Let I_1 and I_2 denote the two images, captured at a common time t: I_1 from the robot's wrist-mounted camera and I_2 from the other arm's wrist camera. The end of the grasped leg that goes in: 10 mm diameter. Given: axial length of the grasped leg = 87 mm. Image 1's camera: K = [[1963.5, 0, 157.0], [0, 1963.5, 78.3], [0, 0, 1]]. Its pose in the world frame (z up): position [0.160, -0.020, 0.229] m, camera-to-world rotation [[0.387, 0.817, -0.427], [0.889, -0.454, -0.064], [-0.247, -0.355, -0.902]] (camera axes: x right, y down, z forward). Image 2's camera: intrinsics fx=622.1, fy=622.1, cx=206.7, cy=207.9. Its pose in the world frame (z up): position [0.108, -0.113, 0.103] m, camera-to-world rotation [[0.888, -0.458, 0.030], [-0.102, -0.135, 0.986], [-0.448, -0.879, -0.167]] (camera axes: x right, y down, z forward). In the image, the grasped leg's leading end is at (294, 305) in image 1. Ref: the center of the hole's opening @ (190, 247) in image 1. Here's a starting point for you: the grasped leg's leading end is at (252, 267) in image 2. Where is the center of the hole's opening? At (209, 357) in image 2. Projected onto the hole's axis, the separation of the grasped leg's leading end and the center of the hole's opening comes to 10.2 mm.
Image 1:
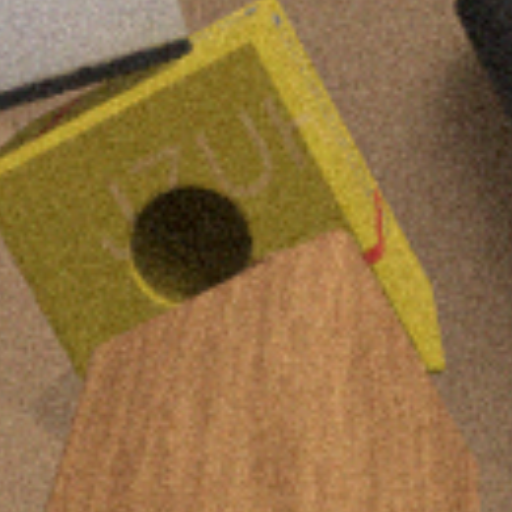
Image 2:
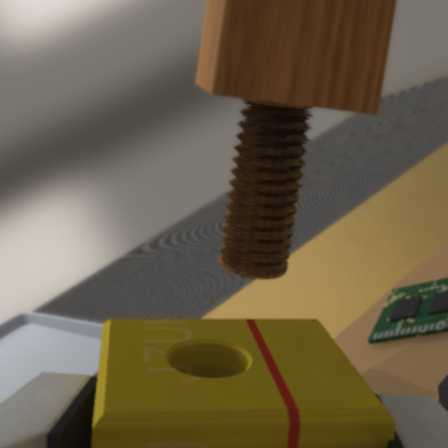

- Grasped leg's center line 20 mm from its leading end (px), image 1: (284, 397)
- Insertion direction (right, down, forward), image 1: [0.10, -0.12, 0.99]
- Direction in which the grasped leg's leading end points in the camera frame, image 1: [0.10, -0.21, 0.97]
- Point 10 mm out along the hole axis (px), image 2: (212, 284)
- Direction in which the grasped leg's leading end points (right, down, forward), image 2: [-0.13, 0.96, 0.24]
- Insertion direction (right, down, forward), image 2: [-0.05, 0.98, 0.21]
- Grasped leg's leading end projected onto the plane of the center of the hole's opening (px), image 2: (247, 335)
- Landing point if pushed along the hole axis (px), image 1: (298, 276)

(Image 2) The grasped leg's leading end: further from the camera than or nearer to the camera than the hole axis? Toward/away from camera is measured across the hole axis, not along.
Further

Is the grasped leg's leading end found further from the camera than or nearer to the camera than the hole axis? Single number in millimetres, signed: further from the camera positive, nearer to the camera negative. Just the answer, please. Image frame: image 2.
8.0

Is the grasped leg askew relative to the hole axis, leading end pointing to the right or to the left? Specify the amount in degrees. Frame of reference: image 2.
5° left

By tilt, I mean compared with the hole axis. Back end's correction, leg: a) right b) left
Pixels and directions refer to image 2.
b

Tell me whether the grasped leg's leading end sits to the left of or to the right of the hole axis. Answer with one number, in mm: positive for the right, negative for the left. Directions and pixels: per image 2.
5.1

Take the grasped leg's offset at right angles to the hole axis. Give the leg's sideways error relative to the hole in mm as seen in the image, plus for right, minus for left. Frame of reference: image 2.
+5.1 mm

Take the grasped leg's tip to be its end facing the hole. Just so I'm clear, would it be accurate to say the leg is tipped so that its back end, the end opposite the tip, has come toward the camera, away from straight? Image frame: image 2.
Yes
